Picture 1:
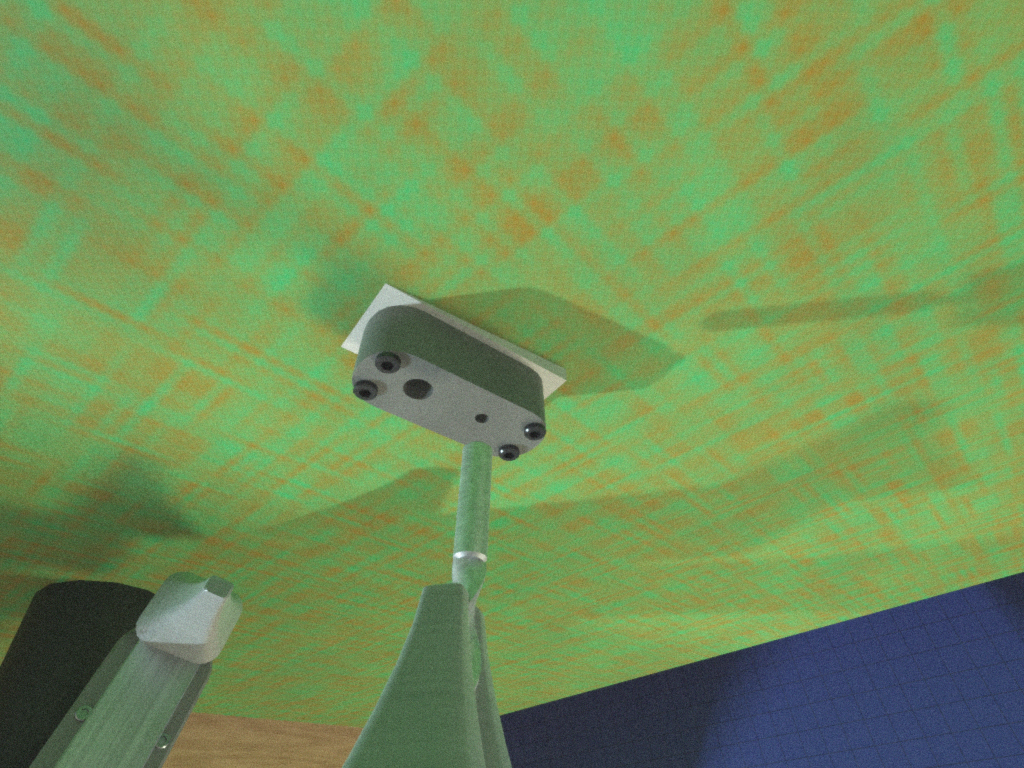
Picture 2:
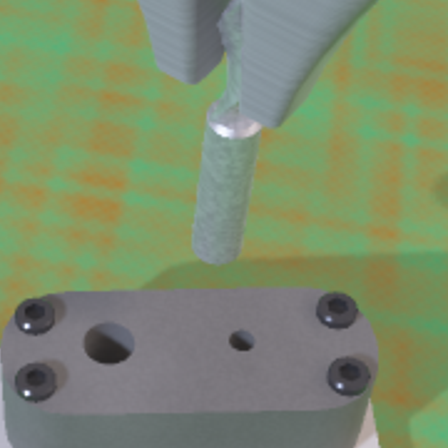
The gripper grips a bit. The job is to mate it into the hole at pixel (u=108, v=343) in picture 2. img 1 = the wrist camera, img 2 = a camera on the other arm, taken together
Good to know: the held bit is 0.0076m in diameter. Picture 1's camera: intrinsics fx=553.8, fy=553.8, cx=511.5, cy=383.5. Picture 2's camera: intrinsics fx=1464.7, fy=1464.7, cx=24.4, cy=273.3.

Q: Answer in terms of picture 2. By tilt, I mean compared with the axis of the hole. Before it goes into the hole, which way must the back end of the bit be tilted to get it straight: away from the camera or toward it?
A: The back end must be tilted 3° away from the camera.

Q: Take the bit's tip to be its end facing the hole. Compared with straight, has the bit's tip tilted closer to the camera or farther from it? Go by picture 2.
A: Farther from the camera.

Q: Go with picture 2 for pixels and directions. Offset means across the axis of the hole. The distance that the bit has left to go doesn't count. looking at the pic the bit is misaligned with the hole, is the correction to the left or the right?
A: to the left

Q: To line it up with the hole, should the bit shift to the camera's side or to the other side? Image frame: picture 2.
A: the camera's side

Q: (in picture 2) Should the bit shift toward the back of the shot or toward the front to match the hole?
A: Toward the front
